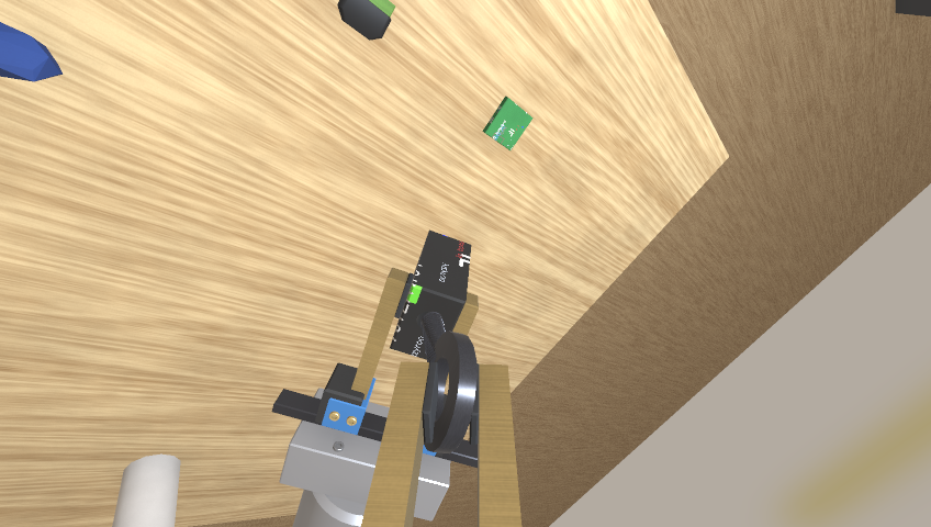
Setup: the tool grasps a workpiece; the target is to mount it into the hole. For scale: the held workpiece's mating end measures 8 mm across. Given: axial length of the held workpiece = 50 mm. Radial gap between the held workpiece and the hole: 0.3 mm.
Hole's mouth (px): (428, 321)
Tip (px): (431, 320)
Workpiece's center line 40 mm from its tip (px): (449, 404)
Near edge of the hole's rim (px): (430, 312)
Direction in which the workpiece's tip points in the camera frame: [-0.19, -0.41, 0.89]
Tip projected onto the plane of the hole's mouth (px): (433, 311)
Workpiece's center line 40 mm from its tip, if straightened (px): (411, 416)
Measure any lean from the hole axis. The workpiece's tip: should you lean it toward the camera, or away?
toward
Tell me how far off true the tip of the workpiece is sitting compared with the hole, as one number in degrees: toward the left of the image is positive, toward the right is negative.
13°
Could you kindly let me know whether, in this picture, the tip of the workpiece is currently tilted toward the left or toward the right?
The tip is tilted toward the left.
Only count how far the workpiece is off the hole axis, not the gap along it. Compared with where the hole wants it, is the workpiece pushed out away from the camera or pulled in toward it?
Pulled in
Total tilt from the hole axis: 15°
